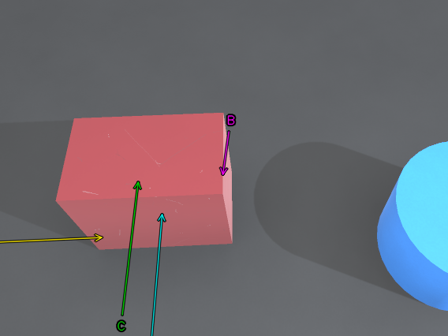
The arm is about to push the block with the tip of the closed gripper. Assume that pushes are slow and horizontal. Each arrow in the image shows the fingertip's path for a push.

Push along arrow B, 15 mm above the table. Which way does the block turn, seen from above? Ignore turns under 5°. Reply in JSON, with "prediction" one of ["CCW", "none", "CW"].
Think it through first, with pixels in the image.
The push goes from (228, 131) to (222, 174).
In the image, it goes mostly down.
The center of mass is at (157, 184). Projected to the push's height, it's at (162, 195).
The push's line passes right of the center of mass.
Pushing down, right of the center of mass, turns it clockwise.
Answer: {"prediction": "CW"}
